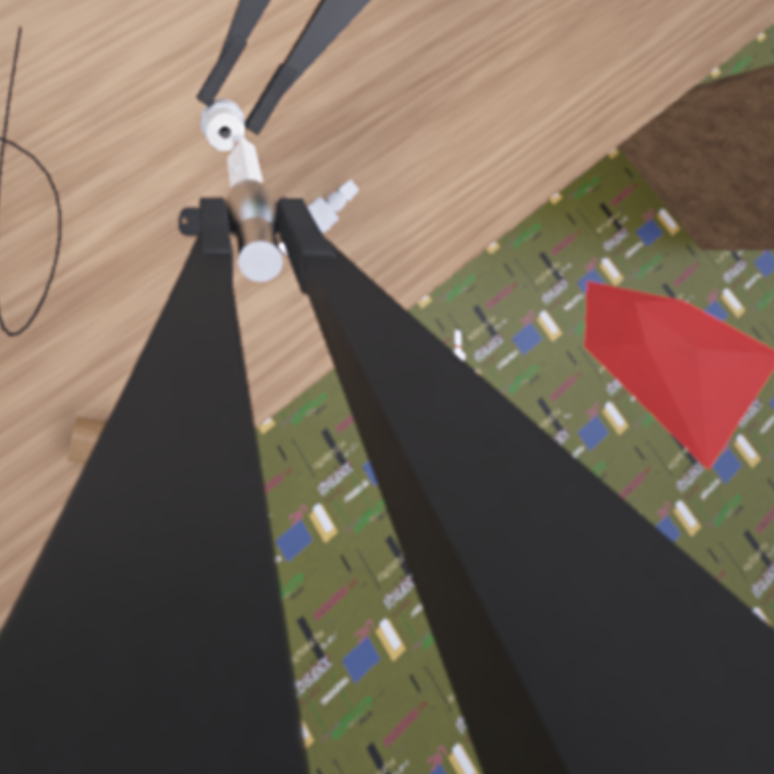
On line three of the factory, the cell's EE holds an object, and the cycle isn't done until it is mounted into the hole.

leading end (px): (238, 139)
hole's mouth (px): (224, 132)
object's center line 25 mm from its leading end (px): (243, 166)
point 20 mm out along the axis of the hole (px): (228, 148)
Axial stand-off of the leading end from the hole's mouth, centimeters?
Unclear when looking along the axis: roughly 0.00 to 1.60 cm. A look from the side would help.
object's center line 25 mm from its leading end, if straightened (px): (245, 161)
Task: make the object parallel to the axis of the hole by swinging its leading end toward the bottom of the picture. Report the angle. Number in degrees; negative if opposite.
3
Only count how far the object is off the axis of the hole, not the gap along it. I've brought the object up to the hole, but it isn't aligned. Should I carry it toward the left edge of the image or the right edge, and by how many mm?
The left edge, 3.9 mm
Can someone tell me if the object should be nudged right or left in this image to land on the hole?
It should be nudged left.
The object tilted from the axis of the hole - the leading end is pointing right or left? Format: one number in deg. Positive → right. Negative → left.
2
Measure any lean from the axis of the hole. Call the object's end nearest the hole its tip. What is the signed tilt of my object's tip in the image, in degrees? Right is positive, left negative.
2°
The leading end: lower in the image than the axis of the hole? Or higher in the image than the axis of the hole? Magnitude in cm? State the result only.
0.10 cm lower
